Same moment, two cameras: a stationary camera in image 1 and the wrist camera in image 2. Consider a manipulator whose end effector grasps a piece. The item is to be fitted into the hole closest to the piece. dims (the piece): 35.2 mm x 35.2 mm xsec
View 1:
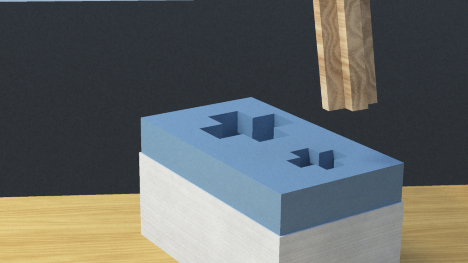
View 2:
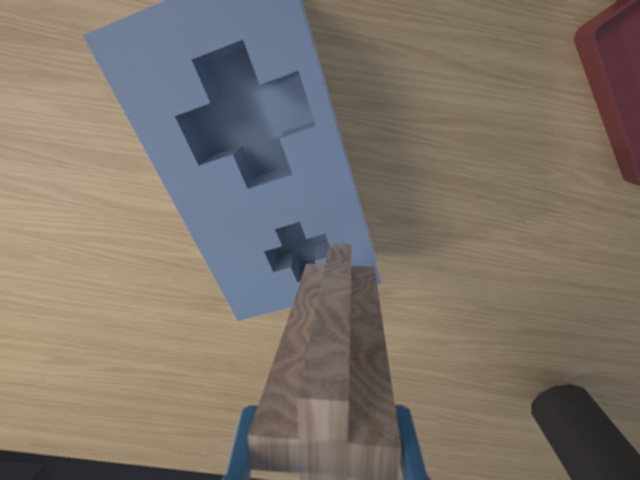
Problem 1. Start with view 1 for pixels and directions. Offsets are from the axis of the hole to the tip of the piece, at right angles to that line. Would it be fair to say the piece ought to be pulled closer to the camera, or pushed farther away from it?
pulled
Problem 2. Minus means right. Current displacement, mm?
-20.2 mm
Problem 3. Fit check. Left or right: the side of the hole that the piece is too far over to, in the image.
Right
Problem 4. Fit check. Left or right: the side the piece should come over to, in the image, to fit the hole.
Left
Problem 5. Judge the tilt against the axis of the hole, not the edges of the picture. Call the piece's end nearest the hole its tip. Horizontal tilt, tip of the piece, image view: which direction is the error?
Right
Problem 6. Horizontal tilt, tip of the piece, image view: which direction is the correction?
Left
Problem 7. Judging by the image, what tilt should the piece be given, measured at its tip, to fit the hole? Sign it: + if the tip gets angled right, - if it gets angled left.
-7°
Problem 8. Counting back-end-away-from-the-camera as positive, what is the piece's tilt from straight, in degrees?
5 degrees
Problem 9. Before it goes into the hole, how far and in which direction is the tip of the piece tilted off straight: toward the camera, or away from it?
5° toward the camera
